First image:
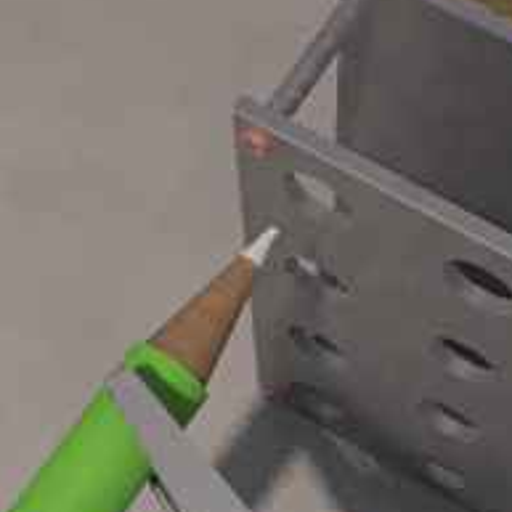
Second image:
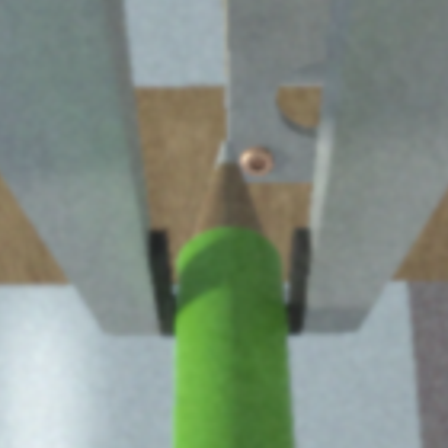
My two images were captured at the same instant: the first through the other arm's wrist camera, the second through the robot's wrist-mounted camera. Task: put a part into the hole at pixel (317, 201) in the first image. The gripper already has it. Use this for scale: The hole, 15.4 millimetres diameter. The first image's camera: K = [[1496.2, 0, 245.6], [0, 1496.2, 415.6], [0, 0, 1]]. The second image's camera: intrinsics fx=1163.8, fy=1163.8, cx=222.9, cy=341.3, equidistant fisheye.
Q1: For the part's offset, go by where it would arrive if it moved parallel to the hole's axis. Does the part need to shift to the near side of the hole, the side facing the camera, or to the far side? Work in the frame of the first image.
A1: far
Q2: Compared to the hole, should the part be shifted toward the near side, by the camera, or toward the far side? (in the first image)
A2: Toward the far side, 15.8 mm.
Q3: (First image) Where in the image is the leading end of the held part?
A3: (274, 229)
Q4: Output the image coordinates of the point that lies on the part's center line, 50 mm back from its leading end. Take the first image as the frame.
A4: (100, 466)
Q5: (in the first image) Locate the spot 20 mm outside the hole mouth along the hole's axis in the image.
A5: (258, 287)
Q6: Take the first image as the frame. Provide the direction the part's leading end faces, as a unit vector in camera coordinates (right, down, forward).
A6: [0.56, -0.79, 0.26]
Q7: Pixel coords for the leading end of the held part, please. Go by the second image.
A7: (227, 144)
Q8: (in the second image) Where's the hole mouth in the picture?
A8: (319, 101)
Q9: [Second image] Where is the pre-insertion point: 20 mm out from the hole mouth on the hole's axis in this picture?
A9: (328, 165)
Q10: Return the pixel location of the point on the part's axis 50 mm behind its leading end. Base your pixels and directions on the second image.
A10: (232, 366)
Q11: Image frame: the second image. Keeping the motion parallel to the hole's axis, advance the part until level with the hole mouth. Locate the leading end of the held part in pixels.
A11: (226, 95)
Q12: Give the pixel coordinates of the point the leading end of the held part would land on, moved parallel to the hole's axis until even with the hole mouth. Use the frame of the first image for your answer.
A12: (323, 158)
